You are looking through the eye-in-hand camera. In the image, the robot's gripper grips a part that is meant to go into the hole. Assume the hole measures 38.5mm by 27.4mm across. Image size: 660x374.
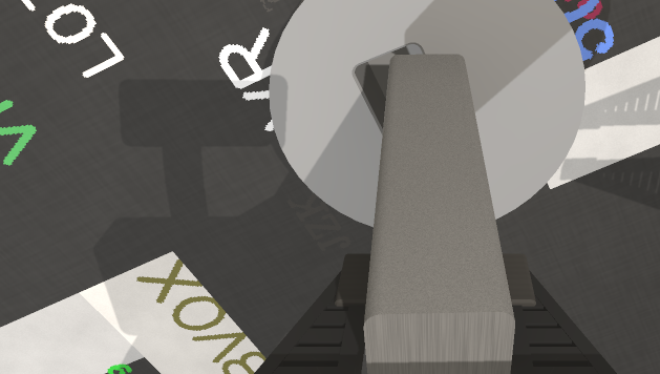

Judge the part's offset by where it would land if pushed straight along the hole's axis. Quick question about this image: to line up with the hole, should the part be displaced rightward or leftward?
It should be displaced leftward.

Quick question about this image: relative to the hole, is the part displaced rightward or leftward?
It's displaced rightward.

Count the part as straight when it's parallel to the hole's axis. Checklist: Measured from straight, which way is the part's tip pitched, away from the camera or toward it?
The tip is pitched 3° toward the camera.

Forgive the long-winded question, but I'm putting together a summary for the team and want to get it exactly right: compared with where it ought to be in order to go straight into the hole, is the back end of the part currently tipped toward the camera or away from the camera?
Away

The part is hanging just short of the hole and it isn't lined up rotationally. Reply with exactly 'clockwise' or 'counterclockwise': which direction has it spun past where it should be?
clockwise

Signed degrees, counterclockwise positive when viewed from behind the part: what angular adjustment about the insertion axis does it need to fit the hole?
+22

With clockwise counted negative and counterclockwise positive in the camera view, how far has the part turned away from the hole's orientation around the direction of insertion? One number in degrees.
-22°

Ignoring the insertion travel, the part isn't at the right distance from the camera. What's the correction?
Move it farther from the camera.

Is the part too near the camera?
Yes

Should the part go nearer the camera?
No

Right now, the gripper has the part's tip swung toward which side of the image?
Right

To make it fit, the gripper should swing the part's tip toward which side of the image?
Left

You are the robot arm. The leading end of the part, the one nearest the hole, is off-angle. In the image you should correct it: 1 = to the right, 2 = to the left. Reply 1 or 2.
2
